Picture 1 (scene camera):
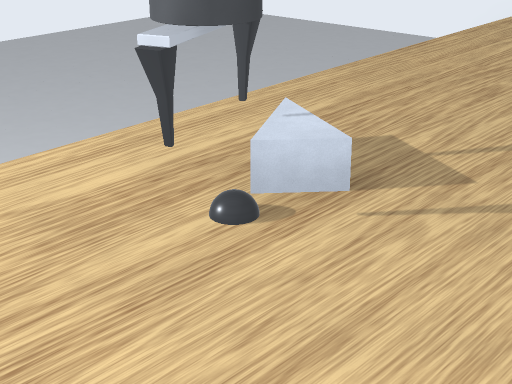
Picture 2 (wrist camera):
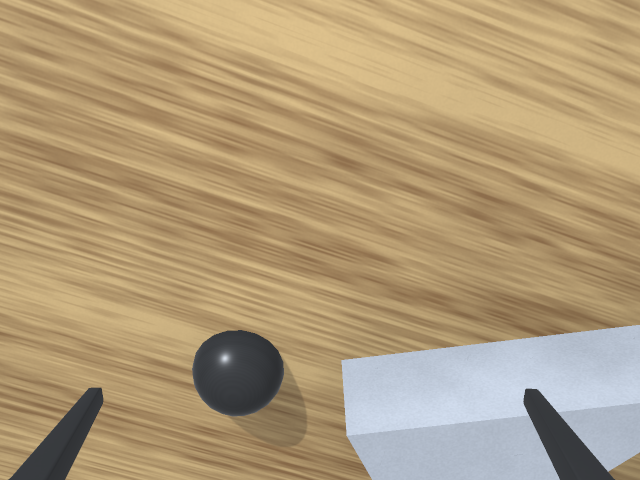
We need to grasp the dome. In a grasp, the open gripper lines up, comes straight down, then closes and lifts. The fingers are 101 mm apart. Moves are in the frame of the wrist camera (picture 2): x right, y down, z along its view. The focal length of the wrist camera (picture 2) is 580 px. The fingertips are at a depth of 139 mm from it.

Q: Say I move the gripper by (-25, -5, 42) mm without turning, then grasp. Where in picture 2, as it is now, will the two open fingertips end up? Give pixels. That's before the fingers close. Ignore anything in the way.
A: (72, 342) and (396, 343)

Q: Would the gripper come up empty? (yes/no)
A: yes
